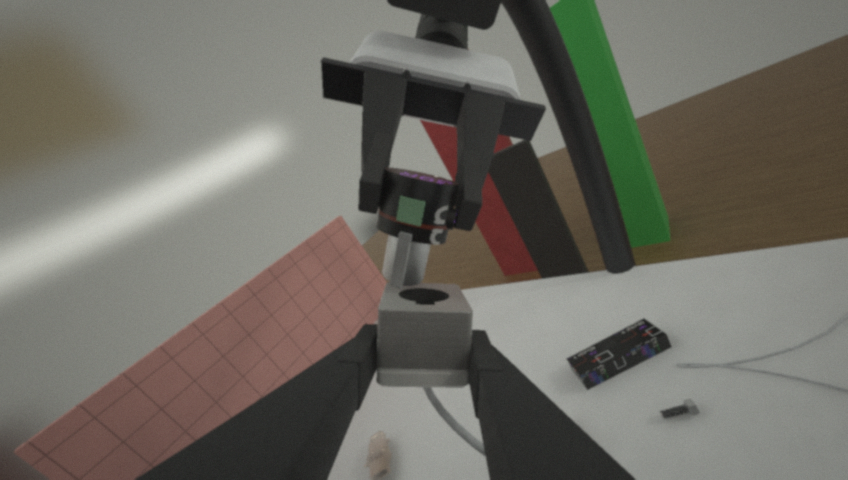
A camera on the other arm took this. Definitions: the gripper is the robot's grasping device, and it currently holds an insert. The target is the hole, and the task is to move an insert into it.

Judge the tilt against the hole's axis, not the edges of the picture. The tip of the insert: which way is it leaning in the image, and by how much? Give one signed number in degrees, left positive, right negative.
8°

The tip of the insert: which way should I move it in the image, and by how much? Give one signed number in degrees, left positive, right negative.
-8°

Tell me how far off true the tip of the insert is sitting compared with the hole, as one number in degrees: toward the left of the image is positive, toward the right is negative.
8°

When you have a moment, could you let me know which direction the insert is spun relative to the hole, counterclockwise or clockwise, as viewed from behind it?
Clockwise

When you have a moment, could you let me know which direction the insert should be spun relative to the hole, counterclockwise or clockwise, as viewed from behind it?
Counterclockwise

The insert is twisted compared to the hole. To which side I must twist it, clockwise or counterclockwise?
Counterclockwise

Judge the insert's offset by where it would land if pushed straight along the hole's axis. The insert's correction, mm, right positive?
9.2 mm

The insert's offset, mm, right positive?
-9.2 mm

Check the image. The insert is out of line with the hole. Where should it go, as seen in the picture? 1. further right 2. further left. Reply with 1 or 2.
1

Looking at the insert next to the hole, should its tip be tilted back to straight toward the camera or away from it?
Its tip should be tilted back toward the camera.

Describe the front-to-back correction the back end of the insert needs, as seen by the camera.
Leaning away from the camera

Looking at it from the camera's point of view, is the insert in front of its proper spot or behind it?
behind
